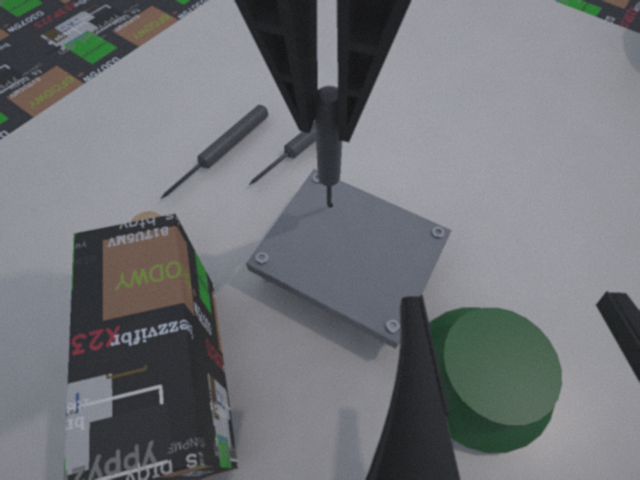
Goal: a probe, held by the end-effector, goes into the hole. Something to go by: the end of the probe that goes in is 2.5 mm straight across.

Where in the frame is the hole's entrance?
(330, 205)

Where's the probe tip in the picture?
(329, 205)

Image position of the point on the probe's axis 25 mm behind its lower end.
(329, 184)

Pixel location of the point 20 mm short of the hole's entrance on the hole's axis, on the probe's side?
(331, 180)

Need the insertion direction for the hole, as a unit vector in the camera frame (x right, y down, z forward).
[-0.01, 0.49, 0.87]

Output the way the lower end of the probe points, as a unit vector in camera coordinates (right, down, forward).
[0.02, 0.30, 0.95]

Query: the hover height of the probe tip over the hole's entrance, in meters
0.002

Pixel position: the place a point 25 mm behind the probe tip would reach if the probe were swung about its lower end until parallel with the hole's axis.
(330, 174)

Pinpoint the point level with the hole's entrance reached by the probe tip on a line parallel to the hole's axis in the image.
(328, 207)

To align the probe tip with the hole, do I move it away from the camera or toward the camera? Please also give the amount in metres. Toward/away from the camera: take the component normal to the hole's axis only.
0.002 m away

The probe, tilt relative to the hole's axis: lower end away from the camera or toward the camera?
Away

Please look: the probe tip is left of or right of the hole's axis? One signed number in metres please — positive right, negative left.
-0.001
